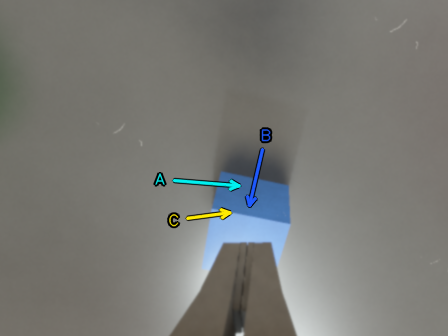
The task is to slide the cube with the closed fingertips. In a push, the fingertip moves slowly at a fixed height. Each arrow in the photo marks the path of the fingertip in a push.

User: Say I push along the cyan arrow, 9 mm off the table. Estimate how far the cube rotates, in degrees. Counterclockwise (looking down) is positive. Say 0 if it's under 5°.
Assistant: -33
